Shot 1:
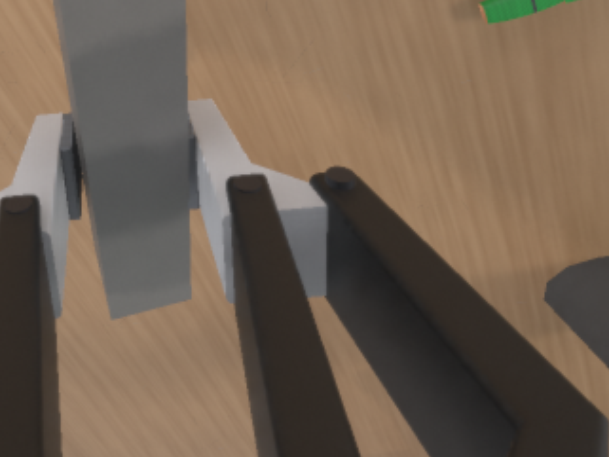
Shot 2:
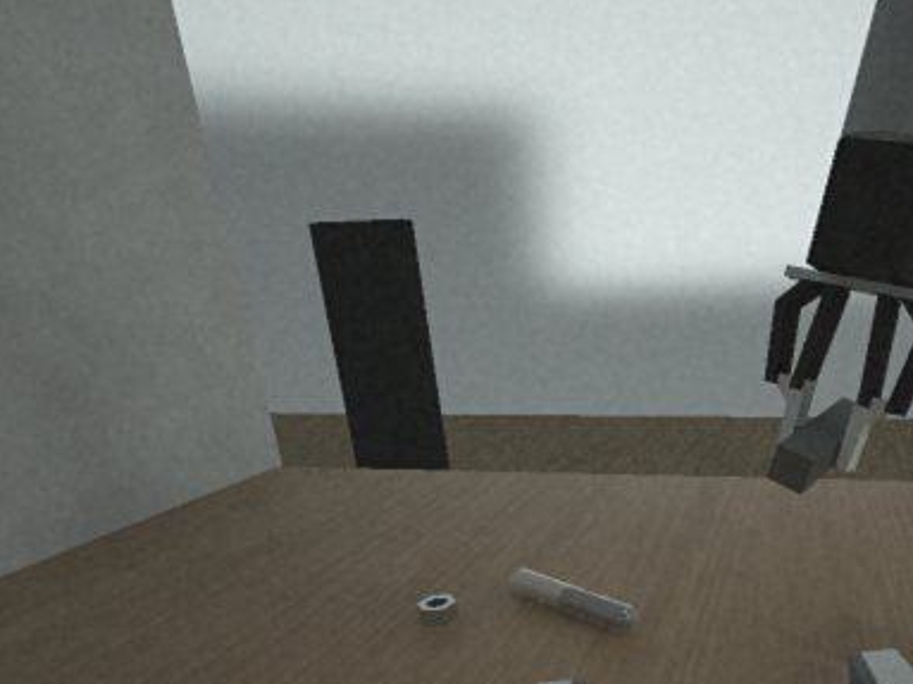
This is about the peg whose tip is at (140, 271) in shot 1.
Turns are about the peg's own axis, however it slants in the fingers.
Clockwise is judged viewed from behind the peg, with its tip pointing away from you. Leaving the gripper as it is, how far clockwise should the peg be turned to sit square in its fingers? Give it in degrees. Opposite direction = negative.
9.9

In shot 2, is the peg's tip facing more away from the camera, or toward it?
Toward

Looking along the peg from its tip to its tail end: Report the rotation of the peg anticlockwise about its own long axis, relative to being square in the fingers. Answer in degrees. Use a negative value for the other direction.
-9.9
